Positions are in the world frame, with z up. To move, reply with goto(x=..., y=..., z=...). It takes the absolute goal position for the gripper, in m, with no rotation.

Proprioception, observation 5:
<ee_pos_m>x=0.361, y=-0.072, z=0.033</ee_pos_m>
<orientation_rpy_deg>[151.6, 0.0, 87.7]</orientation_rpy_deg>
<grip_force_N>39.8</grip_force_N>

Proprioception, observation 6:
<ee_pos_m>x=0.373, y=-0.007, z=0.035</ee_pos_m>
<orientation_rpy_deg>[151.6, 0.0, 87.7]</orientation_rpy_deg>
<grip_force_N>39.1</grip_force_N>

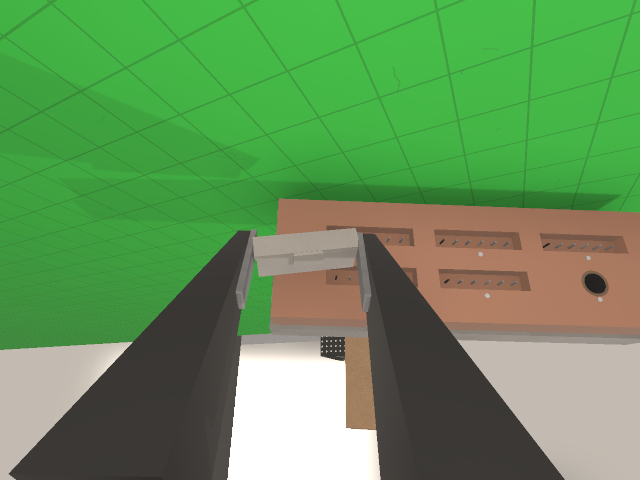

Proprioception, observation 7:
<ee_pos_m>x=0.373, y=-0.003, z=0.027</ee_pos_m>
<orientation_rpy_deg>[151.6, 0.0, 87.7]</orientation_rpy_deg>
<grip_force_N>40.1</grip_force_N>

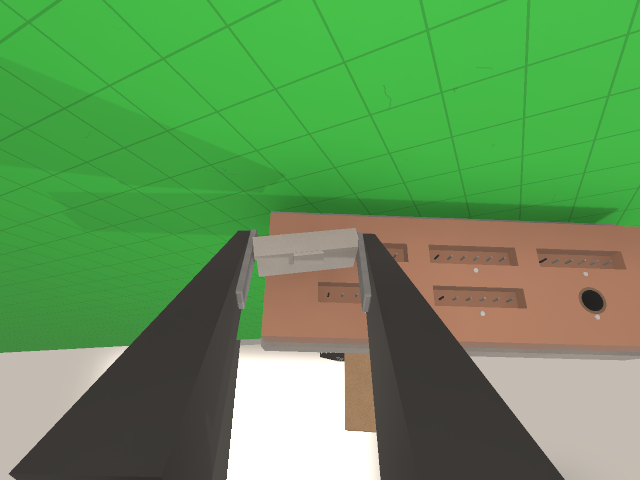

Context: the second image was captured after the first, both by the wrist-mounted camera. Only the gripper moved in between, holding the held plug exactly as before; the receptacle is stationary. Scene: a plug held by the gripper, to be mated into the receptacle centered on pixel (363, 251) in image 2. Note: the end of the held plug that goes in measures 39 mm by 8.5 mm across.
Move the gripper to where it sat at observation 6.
goto(x=0.373, y=-0.007, z=0.035)
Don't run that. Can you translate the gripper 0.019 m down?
goto(x=0.373, y=-0.003, z=0.008)
